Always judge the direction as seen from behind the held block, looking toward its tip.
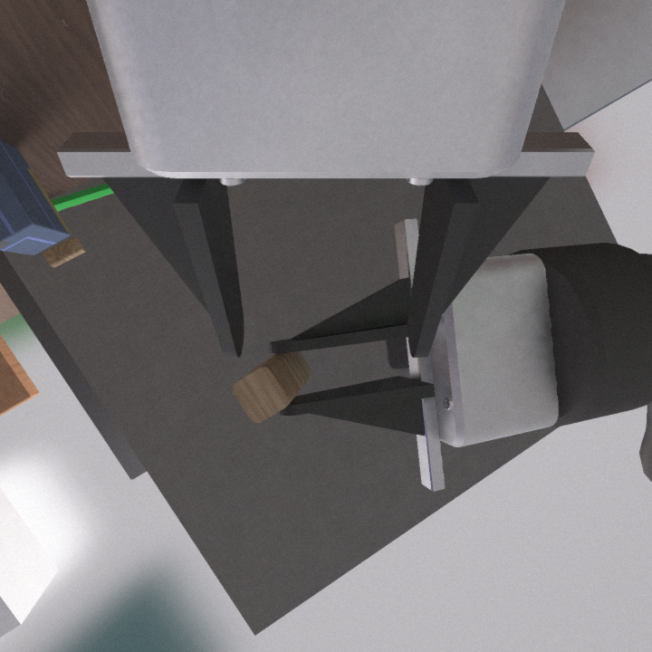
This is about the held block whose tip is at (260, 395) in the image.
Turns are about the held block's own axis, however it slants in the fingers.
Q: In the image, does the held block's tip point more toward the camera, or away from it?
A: Toward
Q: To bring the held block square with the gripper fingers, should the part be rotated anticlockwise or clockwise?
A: Anticlockwise
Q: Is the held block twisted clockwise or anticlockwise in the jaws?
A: Clockwise
